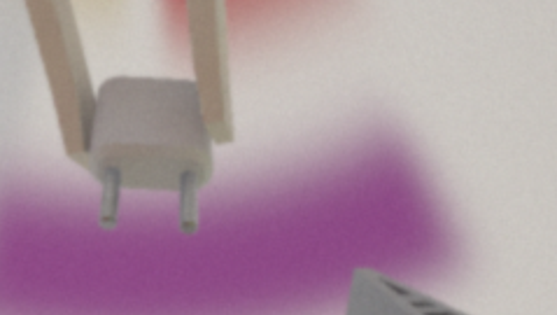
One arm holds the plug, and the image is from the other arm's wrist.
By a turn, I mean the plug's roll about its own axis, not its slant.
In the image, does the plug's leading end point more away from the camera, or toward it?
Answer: Toward
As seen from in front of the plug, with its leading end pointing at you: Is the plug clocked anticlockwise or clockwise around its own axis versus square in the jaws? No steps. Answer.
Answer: Clockwise
